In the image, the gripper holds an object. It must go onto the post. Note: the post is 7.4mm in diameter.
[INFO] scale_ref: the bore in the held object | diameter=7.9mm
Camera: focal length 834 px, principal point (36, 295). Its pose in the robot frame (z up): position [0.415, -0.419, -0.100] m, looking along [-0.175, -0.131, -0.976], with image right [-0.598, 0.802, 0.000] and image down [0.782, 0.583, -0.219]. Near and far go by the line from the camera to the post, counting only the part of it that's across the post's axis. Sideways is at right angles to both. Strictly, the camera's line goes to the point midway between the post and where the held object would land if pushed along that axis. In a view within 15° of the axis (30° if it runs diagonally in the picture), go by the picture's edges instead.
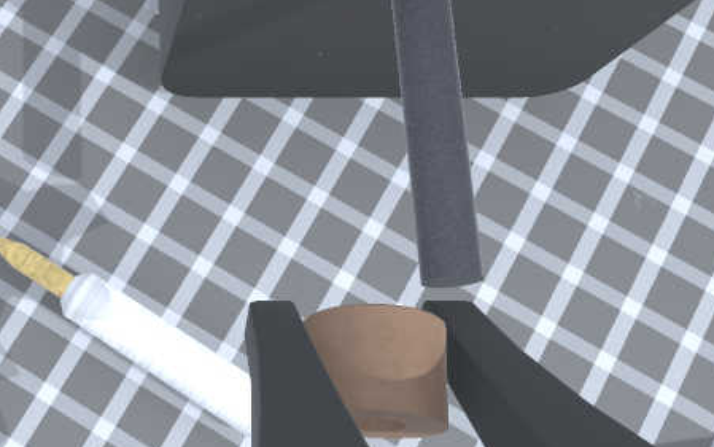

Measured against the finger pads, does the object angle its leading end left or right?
right
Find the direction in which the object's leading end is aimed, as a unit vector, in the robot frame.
[-0.87, -0.49, -0.10]
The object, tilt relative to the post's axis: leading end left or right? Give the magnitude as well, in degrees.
right, 4.0°
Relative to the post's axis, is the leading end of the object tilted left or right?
right
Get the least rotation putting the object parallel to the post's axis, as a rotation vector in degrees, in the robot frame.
[-4, 5, 7]
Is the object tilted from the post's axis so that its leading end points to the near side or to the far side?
far side
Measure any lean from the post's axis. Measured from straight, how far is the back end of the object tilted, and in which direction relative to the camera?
8.5°, toward the camera
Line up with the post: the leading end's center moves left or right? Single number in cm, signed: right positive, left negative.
0.99
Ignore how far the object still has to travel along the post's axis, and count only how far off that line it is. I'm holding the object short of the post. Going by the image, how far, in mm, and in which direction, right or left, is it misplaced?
9.9 mm, left
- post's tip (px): (451, 281)
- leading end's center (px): (371, 325)
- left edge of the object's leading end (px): (302, 325)
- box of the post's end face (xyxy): [420, 274, 483, 287]
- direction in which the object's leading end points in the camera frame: [0.13, -0.94, 0.32]
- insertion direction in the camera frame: [0.00, -0.98, 0.22]
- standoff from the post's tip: 0.55 cm
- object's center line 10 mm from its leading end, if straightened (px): (378, 402)
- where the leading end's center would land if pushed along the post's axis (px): (368, 283)
